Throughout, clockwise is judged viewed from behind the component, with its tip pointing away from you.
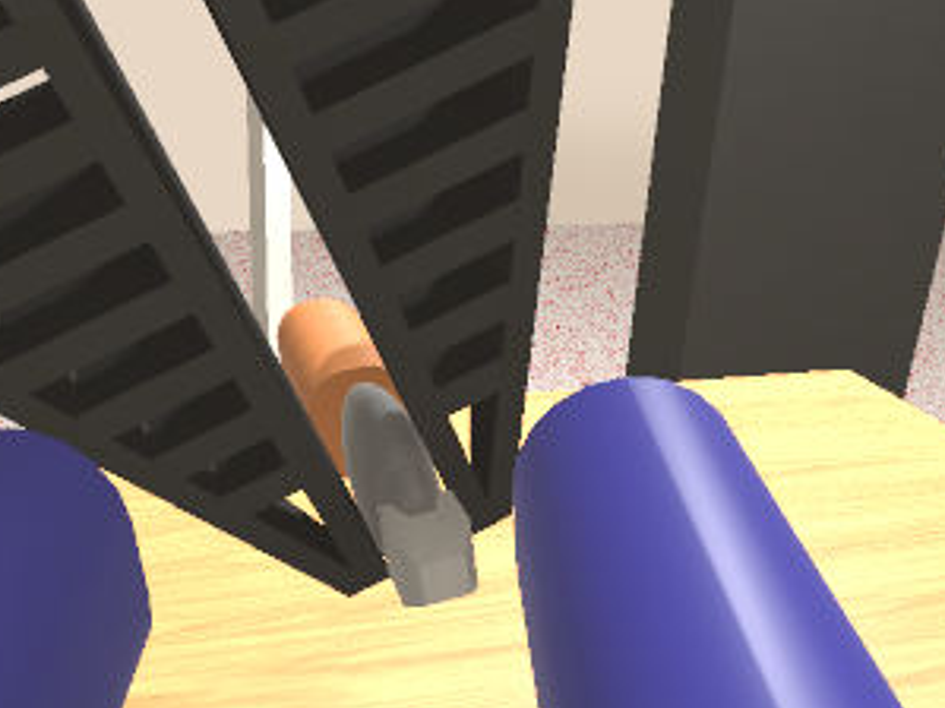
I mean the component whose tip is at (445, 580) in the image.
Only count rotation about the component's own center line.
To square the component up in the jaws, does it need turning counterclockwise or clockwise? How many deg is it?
16° clockwise
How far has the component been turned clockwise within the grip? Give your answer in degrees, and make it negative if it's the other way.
-16
